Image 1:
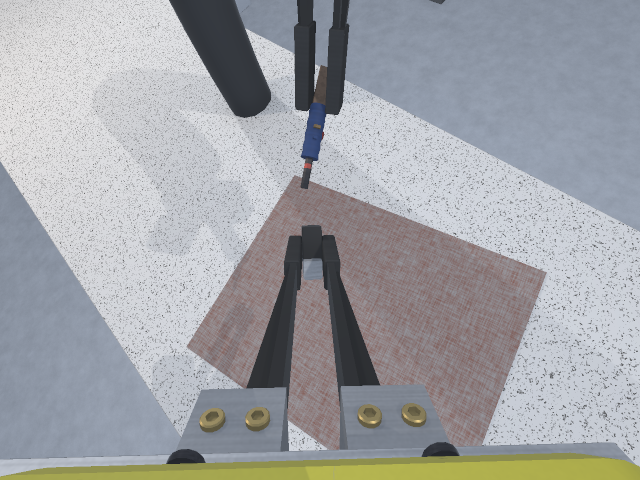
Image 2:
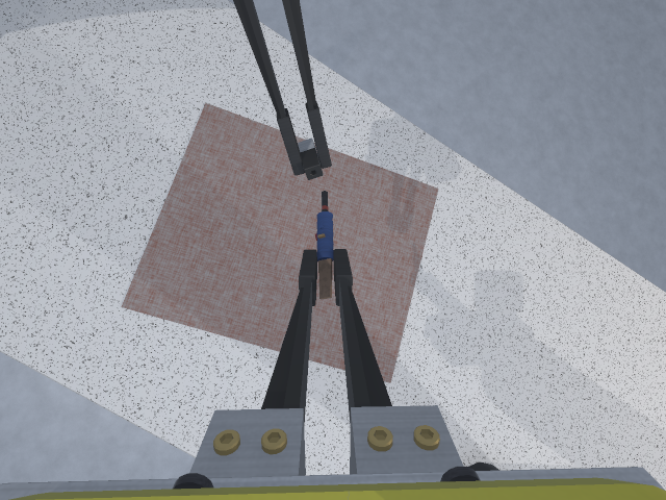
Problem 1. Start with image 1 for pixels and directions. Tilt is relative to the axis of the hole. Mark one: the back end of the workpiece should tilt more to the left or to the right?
left
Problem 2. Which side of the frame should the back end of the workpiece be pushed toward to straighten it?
Left
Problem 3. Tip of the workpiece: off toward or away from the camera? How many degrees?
Toward, 8.2°
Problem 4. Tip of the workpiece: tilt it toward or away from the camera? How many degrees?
Away, 8.2°
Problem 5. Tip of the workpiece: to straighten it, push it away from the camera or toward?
Away
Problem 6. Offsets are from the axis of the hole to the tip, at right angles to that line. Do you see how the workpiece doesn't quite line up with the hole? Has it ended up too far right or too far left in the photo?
It's ended up too far left.
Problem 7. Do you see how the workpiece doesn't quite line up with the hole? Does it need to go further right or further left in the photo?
It needs to go further right.
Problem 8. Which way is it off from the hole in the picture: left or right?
Left
